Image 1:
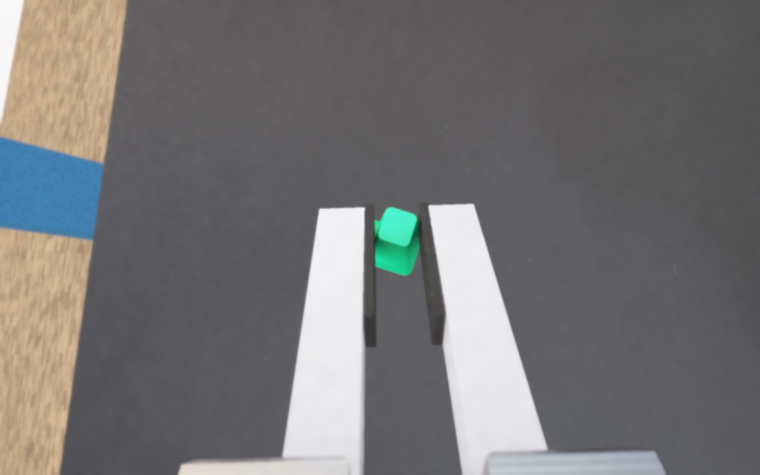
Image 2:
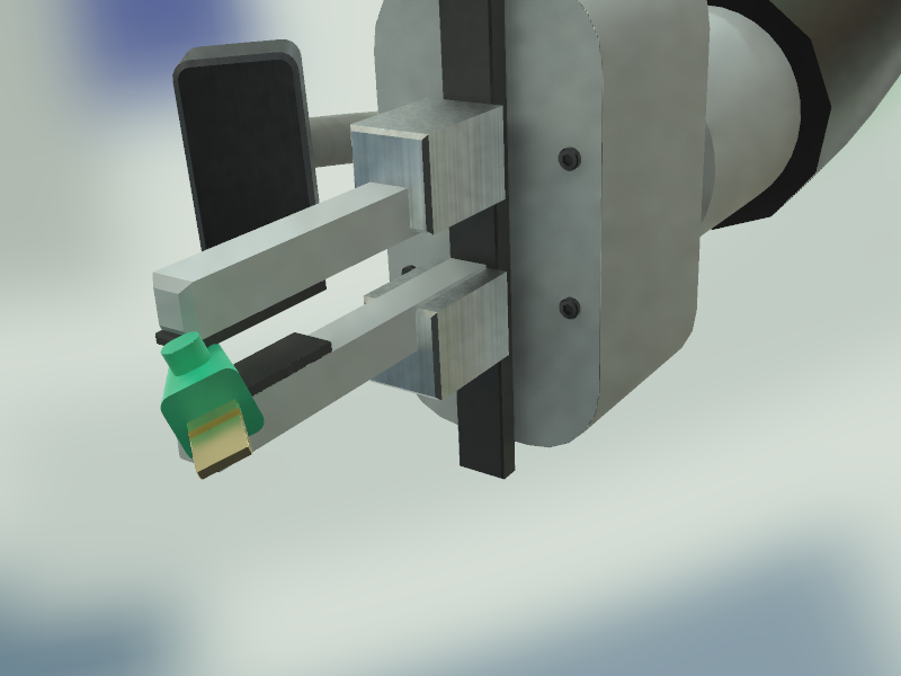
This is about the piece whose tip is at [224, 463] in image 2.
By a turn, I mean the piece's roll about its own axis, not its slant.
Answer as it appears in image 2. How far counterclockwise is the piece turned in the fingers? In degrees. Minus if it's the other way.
20
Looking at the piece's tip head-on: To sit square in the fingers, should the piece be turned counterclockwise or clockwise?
clockwise
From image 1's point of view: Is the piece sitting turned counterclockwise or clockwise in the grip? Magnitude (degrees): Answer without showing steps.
clockwise, 20°
